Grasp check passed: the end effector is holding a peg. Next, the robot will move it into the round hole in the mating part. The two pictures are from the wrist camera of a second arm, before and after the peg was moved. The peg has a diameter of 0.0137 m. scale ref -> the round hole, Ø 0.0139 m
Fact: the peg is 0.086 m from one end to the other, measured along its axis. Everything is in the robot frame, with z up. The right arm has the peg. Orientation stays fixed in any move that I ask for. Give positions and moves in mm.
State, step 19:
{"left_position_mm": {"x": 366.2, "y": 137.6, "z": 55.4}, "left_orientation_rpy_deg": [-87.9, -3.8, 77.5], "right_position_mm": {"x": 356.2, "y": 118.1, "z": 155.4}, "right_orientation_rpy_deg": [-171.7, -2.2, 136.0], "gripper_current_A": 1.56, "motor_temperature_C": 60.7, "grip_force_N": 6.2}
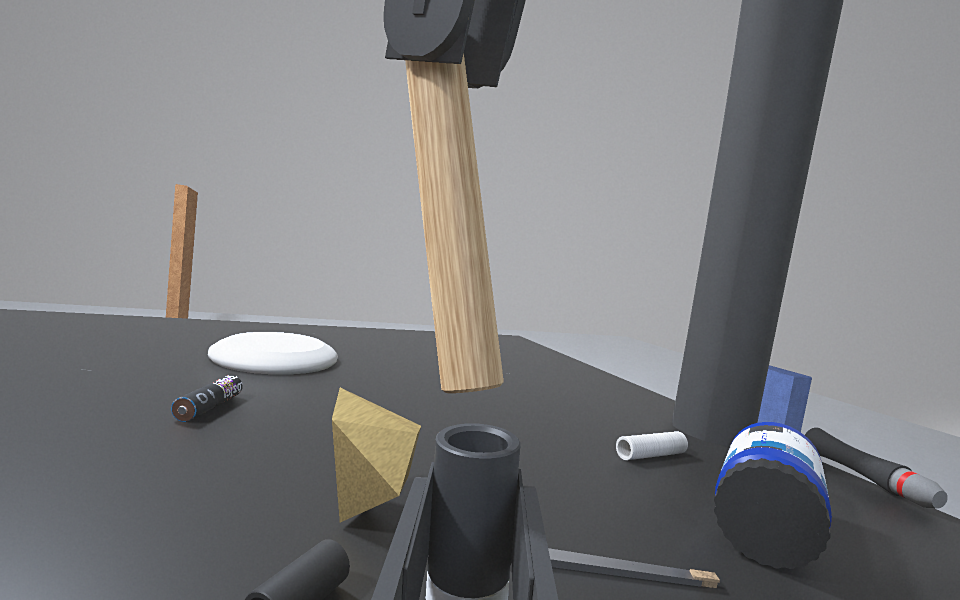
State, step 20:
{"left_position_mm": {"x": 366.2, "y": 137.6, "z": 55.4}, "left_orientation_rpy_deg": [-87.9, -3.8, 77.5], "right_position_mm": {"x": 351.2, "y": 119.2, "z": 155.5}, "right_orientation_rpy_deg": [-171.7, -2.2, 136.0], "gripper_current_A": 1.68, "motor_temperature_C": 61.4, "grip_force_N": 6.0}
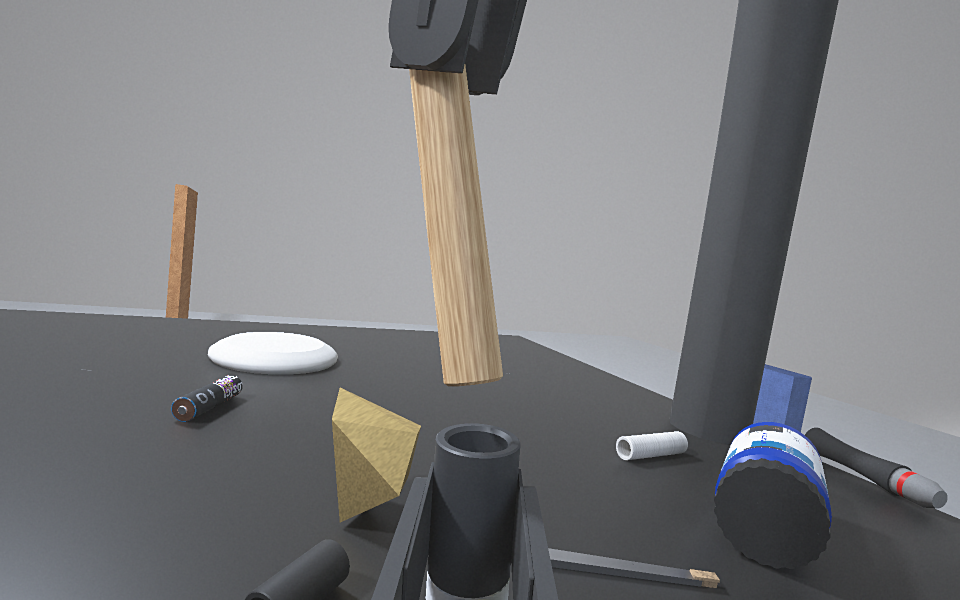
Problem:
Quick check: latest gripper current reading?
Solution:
1.68 A
